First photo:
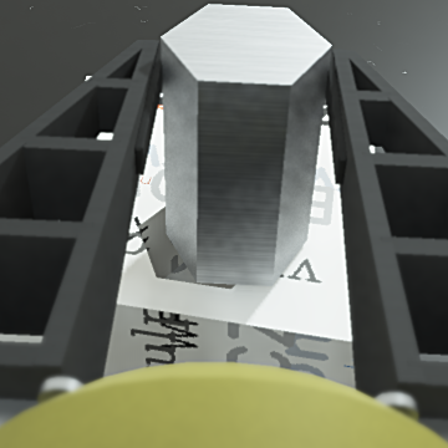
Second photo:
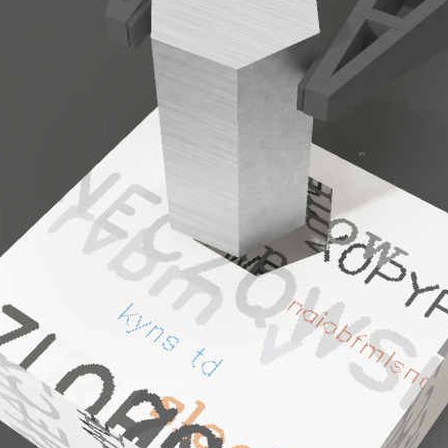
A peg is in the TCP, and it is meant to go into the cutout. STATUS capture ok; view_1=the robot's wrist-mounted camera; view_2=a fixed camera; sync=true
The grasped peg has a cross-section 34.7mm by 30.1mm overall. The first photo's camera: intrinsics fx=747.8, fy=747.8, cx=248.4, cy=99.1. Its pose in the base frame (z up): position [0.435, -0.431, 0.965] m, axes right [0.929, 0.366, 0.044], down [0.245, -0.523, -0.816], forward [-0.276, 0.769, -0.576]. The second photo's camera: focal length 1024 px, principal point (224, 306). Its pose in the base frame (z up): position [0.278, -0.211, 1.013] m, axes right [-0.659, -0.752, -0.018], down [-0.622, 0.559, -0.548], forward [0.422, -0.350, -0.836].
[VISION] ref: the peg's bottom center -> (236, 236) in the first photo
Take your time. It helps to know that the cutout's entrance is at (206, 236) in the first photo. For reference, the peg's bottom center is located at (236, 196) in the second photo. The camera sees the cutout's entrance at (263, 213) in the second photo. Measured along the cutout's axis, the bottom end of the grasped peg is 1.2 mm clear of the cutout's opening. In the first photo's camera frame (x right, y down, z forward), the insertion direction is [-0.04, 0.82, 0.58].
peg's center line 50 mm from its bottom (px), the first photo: (245, 64)
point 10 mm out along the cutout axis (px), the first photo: (207, 206)
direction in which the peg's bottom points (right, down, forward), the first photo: [-0.04, 0.82, 0.58]
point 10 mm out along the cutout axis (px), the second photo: (264, 185)
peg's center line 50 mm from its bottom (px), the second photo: (234, 26)
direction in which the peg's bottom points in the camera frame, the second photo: [0.02, 0.55, 0.84]
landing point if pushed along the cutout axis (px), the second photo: (236, 199)
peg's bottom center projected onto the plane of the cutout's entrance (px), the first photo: (236, 240)
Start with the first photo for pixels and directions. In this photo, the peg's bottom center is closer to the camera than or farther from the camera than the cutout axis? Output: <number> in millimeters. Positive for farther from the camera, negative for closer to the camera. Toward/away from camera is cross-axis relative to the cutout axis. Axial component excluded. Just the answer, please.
-0.9
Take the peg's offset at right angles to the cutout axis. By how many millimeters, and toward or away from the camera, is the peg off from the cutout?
0.9 mm toward the camera.
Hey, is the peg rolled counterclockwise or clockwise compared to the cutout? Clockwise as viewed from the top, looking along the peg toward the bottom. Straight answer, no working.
counterclockwise
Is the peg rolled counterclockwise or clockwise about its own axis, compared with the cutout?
counterclockwise
